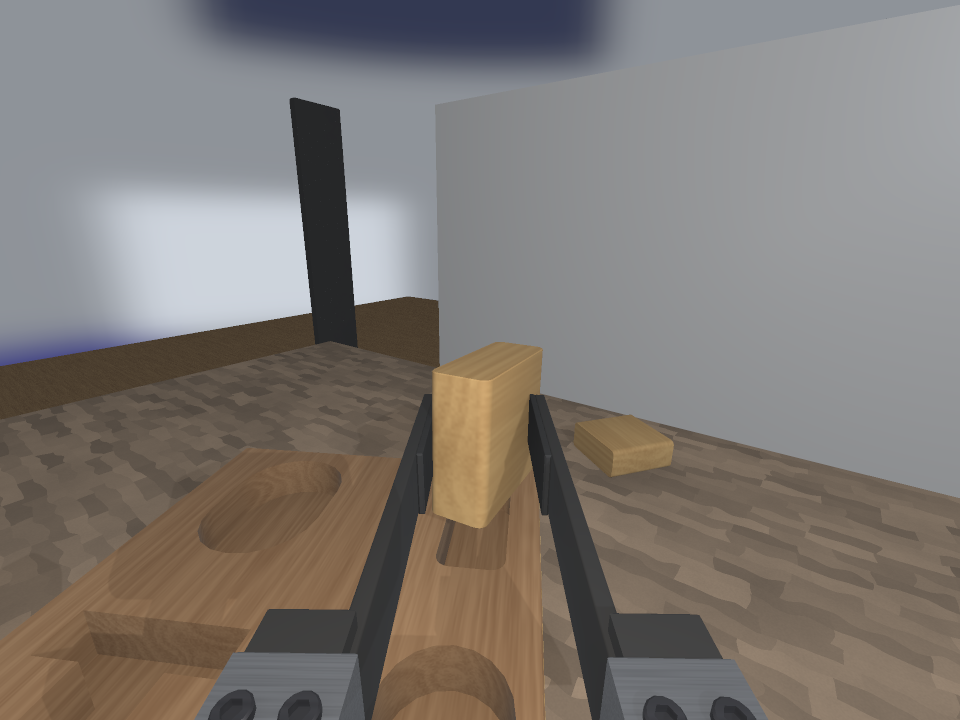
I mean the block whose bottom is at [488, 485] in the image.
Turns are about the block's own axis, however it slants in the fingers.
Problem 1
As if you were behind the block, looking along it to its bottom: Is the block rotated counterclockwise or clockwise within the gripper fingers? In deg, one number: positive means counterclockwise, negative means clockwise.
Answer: -26
